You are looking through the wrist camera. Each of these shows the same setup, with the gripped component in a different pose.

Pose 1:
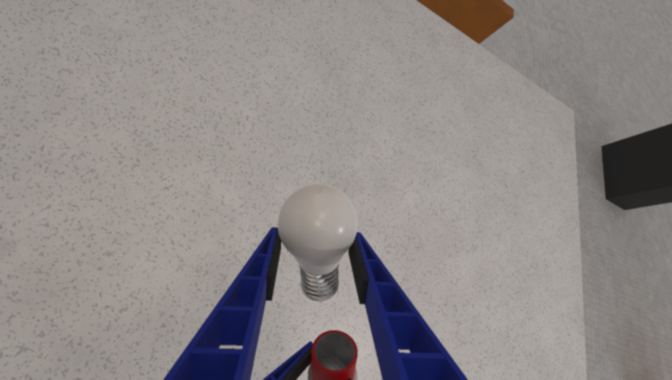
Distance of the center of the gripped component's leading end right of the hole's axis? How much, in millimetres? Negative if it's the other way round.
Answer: -8.8
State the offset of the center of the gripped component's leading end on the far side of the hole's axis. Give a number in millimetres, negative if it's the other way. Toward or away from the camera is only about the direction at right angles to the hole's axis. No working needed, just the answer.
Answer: 11.9
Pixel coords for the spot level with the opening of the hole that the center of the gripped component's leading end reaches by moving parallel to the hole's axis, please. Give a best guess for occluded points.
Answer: (317, 326)

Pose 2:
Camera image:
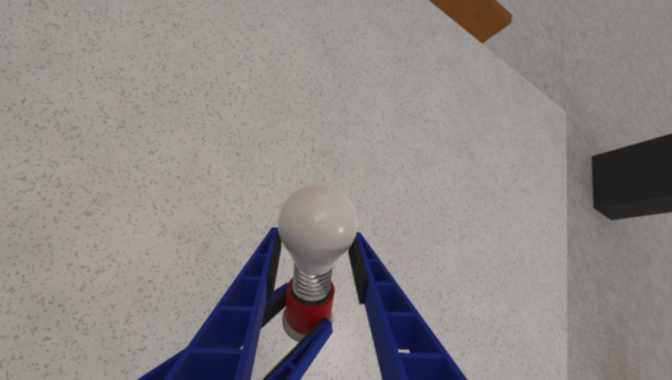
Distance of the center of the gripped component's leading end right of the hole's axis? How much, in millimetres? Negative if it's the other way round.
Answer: 0.0
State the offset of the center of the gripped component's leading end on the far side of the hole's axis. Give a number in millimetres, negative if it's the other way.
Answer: 0.0
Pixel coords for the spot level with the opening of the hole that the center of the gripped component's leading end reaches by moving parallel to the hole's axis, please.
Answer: (310, 288)

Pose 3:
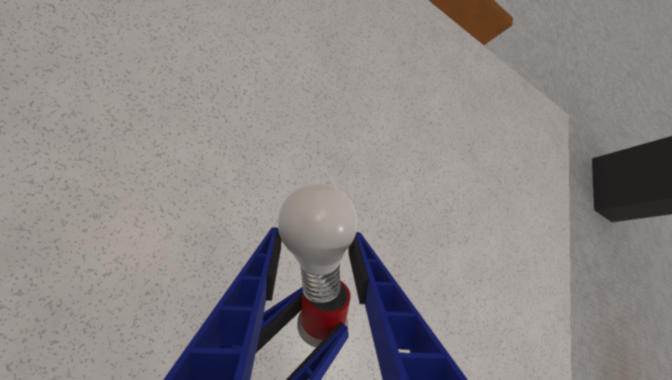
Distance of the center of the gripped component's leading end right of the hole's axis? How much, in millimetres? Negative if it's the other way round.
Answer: -2.7
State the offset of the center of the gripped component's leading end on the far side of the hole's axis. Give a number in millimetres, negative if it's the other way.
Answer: -0.3
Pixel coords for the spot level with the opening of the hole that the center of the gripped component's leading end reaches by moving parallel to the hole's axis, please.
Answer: (320, 293)
